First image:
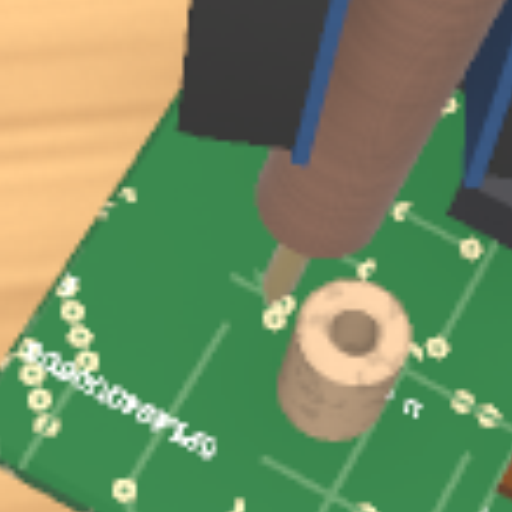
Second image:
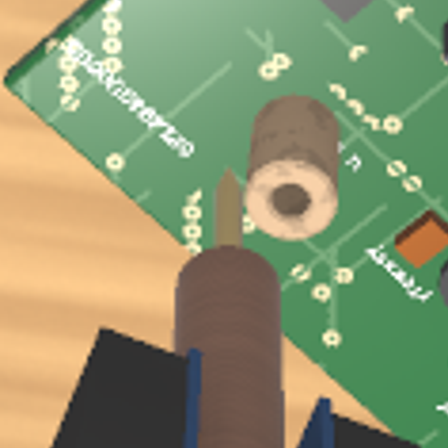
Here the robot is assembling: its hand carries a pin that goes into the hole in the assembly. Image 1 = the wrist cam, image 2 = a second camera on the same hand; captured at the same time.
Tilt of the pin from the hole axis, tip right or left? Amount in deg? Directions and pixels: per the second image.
left, 4 degrees
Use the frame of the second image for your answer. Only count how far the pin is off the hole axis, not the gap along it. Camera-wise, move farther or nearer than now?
Farther
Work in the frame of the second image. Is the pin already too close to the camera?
Yes
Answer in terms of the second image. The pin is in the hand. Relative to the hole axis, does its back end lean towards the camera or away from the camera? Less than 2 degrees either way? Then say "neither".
neither
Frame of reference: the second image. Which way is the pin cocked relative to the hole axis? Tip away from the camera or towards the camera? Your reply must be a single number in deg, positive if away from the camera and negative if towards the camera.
-1
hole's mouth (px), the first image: x=355, y=329
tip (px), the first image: x=268, y=302
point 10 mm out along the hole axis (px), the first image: x=380, y=265
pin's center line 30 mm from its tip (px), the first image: x=376, y=85
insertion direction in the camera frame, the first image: [-0.16, 0.41, 0.90]
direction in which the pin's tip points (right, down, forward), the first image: [-0.23, 0.41, 0.89]
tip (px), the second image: x=228, y=168
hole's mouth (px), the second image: x=290, y=202
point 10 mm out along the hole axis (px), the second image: x=284, y=277
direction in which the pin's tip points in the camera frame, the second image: [0.01, -0.37, 0.93]
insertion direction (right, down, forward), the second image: [0.08, -0.35, 0.93]
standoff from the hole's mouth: 0.2 mm
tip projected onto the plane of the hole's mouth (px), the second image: x=228, y=167
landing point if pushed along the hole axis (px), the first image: x=268, y=303
